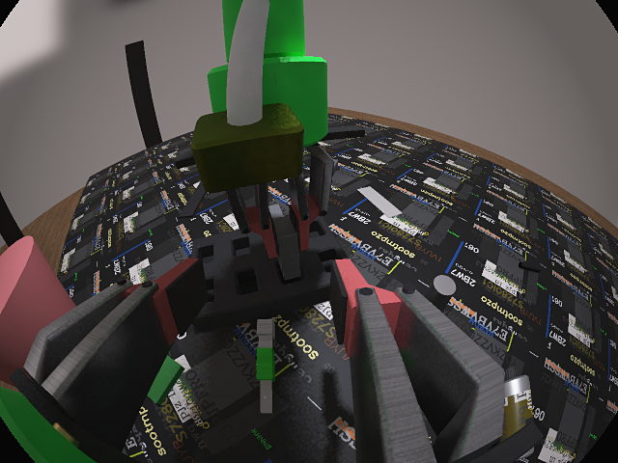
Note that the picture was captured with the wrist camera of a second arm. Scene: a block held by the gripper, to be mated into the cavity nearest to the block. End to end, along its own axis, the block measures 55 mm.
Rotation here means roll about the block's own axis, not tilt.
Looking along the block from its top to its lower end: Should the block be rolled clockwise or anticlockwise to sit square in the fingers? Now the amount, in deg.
0°
